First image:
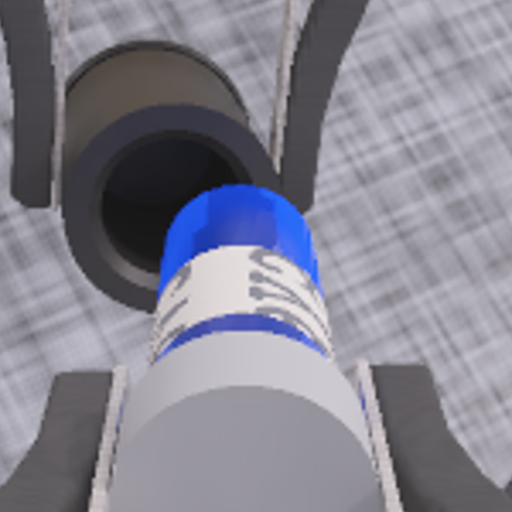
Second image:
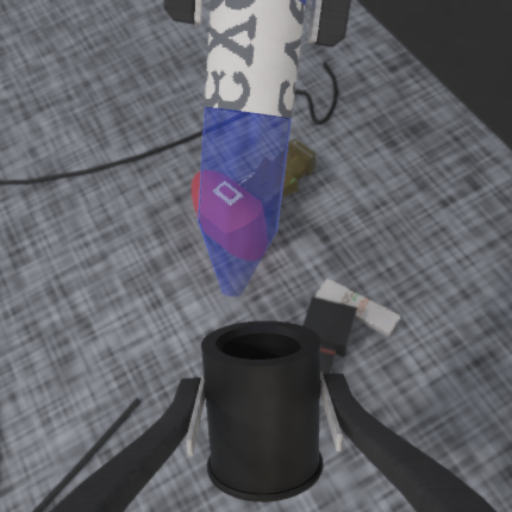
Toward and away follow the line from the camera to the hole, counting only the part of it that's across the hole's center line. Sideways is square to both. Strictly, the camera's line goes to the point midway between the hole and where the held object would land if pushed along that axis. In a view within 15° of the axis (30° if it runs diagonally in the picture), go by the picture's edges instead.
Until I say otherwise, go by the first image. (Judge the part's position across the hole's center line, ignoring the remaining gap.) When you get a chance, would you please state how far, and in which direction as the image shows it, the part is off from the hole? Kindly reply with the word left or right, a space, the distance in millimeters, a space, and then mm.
right 9.1 mm
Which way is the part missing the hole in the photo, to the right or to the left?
It's missing it to the right.
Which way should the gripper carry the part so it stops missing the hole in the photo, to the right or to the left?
It should carry it to the left.
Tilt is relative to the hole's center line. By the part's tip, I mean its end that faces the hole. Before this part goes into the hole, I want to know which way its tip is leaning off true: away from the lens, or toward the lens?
Away from the lens
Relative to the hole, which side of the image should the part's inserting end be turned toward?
Left
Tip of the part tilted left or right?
Right
